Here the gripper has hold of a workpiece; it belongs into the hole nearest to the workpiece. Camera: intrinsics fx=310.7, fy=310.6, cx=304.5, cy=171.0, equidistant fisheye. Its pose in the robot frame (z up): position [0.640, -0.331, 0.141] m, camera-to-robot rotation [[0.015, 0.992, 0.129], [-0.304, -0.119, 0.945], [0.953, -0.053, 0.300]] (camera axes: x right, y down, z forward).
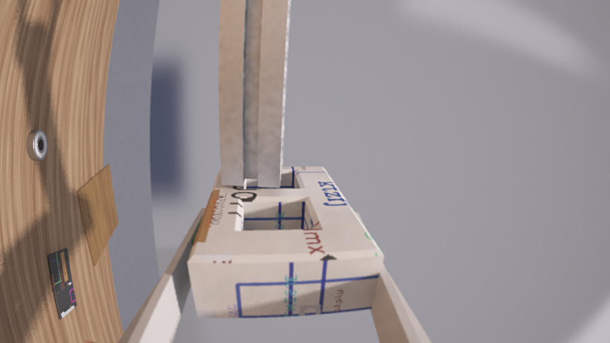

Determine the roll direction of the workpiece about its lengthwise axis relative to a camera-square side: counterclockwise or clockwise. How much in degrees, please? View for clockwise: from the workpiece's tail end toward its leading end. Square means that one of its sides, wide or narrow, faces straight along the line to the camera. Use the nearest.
7° clockwise
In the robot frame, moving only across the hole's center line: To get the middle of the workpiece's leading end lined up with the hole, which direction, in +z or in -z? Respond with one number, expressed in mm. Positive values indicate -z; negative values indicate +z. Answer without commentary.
-10.7
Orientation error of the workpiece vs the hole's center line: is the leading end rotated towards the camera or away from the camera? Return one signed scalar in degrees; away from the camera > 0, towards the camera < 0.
+7
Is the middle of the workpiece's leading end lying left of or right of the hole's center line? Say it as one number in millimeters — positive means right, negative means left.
-9.8
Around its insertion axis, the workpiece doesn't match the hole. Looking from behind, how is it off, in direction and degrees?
Clockwise by 7°
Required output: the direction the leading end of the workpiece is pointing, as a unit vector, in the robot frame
[0.95, 0.30, 0.01]
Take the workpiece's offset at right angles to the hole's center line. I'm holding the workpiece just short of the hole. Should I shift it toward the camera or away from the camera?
I should shift it away from the camera.
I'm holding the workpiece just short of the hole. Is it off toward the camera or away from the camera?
It's off toward the camera.
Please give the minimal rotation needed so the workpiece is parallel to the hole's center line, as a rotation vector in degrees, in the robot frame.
[0, 1, -7]
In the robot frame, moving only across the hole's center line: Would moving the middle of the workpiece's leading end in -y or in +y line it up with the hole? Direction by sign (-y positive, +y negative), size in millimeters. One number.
-4.0
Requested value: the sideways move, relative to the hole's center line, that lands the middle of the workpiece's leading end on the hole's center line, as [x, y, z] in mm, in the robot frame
[-0.7, 4.0, 10.7]
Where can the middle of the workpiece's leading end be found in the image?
(254, 174)
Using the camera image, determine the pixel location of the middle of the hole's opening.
(271, 178)
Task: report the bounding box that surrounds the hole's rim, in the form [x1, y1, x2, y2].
[244, 170, 301, 187]
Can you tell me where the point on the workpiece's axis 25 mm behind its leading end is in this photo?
(254, 130)
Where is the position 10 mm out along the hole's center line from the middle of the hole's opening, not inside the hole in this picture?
(271, 161)
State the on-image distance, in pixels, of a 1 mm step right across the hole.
1.7
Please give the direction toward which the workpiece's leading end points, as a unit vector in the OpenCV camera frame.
[-0.06, 0.91, 0.41]
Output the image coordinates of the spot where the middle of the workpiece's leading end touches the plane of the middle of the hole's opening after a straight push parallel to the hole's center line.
(254, 181)
